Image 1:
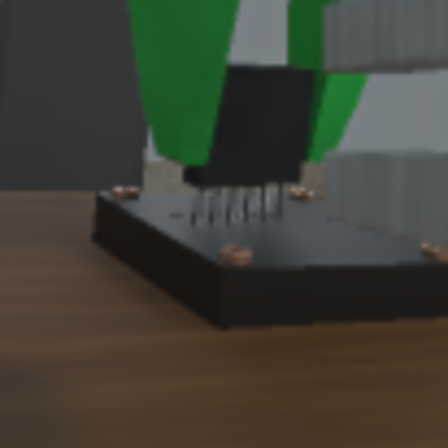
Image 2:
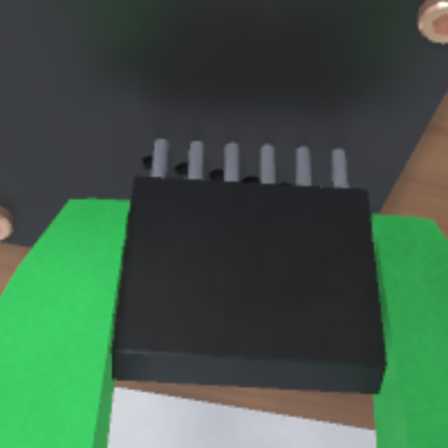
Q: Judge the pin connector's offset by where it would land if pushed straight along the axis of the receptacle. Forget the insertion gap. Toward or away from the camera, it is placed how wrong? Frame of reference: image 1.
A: Too much toward the camera
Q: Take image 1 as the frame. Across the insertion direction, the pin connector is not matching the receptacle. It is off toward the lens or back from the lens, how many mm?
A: Toward the lens, 6.5 mm.
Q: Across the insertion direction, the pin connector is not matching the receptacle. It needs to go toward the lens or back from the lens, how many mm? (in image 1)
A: Back from the lens, 6.5 mm.
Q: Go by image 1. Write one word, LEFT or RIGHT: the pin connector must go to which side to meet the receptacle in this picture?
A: LEFT
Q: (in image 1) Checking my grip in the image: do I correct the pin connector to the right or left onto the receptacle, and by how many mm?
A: Left, 3.5 mm
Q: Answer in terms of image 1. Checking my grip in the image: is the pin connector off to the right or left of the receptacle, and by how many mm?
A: Right, 3.5 mm
